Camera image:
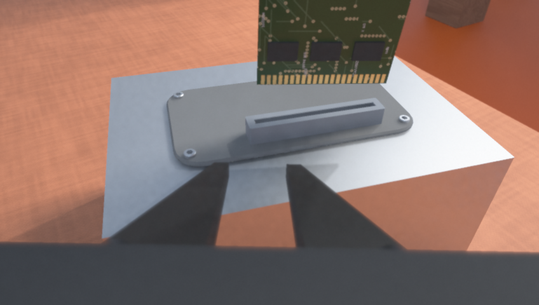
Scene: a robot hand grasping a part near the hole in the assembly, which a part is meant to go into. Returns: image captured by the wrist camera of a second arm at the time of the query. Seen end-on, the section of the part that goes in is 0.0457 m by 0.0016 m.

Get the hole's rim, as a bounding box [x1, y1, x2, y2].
[254, 102, 375, 123]

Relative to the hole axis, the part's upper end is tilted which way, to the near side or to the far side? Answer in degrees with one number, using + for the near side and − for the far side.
6

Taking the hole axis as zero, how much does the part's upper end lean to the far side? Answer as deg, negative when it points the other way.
-6

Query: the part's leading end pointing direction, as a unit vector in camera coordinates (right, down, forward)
[-0.04, 0.71, 0.71]

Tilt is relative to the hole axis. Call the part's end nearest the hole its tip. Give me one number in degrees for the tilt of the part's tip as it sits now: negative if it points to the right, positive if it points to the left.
+3°

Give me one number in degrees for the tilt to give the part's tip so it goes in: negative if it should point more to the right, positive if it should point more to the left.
-3°

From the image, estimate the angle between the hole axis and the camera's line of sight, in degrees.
57 deg

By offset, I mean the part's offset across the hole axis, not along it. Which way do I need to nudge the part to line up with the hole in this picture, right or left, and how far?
Left, 0.9 mm

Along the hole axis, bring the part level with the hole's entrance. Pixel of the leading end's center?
[319, 111]

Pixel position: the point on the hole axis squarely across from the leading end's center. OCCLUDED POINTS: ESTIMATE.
[319, 83]

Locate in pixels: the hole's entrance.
[316, 112]

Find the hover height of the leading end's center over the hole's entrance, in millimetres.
11.8 mm

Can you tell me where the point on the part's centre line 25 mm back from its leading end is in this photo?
[333, 15]

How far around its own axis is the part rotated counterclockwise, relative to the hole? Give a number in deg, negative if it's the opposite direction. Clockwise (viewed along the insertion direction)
-11

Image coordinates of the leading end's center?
[321, 83]
